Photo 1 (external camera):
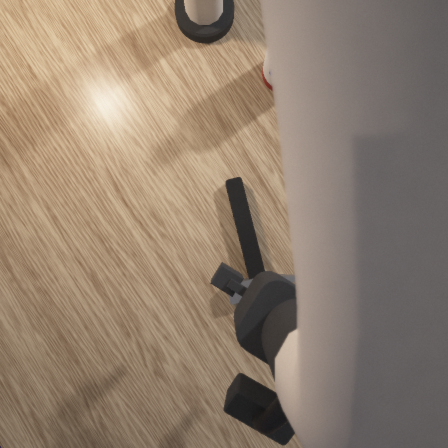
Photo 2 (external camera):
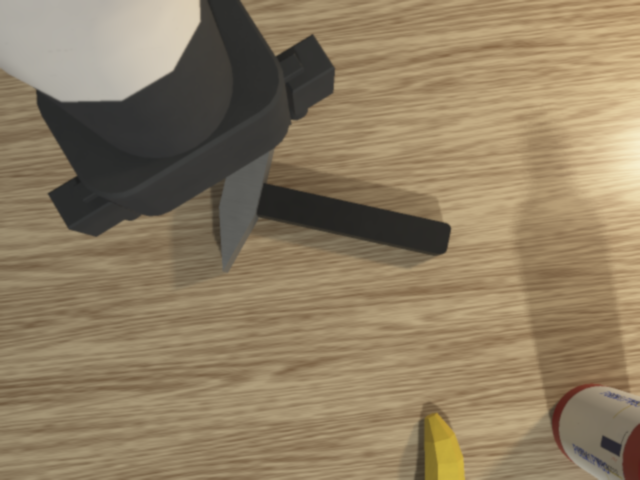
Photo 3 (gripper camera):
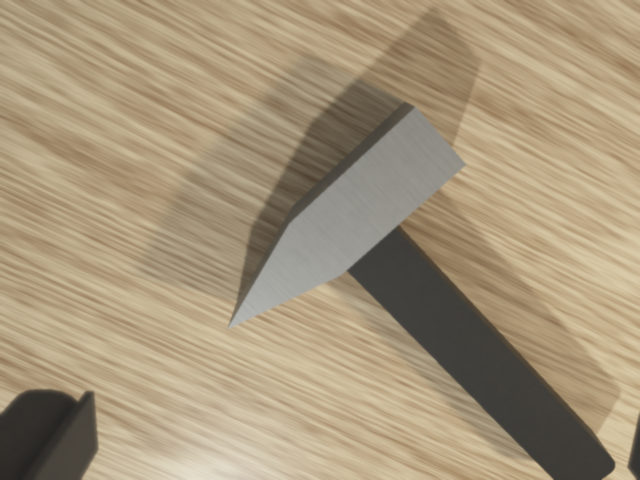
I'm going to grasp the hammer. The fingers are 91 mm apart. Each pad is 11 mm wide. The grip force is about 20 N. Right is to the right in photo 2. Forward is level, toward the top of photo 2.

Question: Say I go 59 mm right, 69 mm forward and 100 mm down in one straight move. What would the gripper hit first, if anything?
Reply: Nothing
